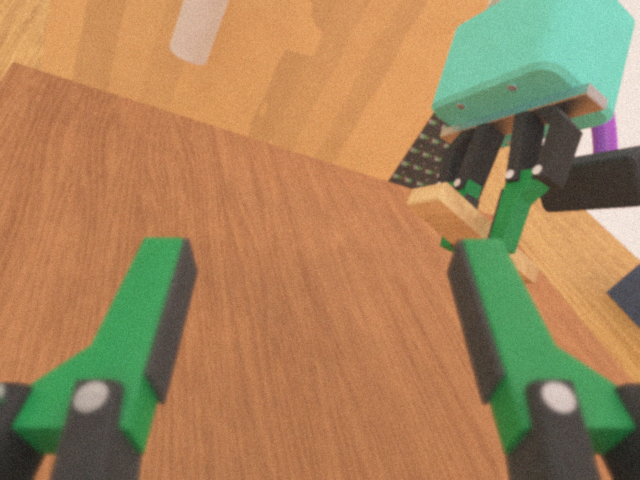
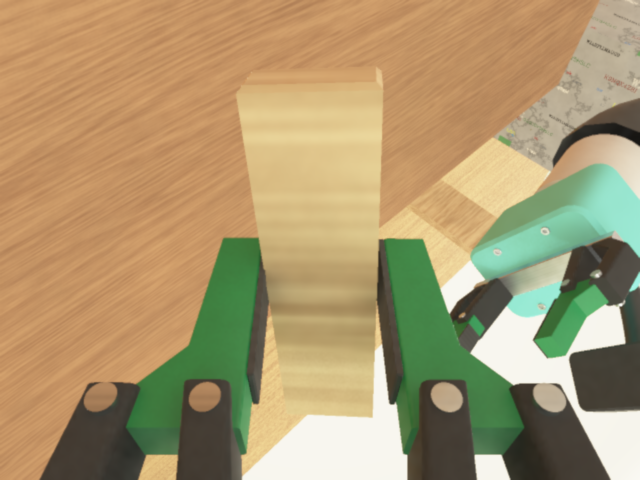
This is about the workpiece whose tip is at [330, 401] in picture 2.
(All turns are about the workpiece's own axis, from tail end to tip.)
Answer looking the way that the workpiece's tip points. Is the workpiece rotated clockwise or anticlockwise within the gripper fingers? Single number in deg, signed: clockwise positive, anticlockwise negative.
5
